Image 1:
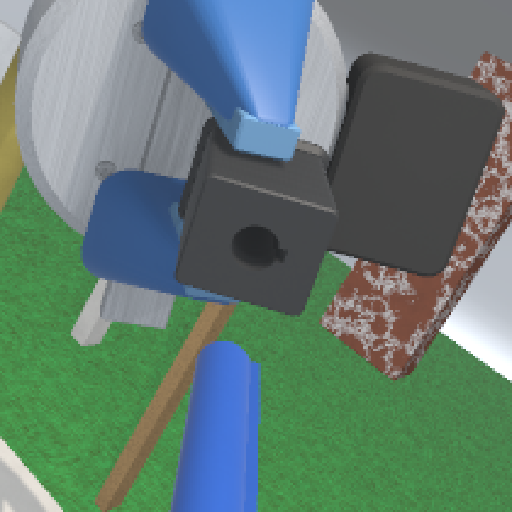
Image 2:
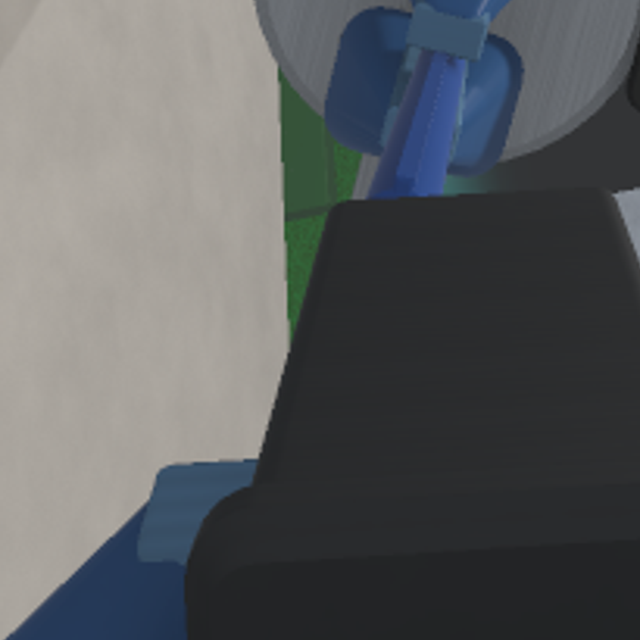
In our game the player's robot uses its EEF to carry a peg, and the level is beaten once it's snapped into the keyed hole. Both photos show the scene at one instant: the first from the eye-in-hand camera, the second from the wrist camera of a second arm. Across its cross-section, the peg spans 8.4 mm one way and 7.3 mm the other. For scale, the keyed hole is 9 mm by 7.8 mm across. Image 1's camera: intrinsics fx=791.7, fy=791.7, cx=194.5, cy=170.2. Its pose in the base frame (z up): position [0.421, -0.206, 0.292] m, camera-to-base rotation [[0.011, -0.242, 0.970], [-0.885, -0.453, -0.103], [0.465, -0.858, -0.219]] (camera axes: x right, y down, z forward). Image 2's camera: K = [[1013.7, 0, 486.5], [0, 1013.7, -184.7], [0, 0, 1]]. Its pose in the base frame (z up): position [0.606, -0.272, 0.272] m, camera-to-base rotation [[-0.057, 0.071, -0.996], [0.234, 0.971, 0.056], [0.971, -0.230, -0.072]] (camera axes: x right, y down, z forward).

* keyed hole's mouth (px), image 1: [255, 248]
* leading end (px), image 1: [223, 364]
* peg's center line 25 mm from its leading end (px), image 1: [210, 484]
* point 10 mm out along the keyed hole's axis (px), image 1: [256, 276]
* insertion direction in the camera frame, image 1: [0.05, -0.32, 0.95]
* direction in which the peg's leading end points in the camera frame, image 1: [0.09, -0.26, 0.96]
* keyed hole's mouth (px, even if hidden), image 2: [478, 349]
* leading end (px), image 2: [395, 229]
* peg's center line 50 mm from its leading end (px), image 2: [435, 84]
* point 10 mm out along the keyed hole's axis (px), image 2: [475, 275]
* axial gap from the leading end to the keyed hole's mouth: 24 mm
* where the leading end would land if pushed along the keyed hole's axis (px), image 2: [375, 392]
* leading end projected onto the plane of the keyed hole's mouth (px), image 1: [226, 282]

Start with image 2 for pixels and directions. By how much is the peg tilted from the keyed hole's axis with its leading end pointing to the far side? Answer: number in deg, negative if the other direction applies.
-3

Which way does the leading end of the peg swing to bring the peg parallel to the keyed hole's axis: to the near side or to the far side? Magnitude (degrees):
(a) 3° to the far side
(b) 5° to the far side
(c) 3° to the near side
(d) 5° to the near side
a

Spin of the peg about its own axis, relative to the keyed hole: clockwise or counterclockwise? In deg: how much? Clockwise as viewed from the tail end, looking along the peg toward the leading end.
counterclockwise, 13°

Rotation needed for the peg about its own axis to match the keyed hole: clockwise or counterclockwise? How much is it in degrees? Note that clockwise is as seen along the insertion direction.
clockwise, 13°

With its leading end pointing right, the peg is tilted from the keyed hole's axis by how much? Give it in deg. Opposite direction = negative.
-3

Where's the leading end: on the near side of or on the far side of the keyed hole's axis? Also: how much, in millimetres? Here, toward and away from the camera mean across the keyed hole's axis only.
far side, 3 mm

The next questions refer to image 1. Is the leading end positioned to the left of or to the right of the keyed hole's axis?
left
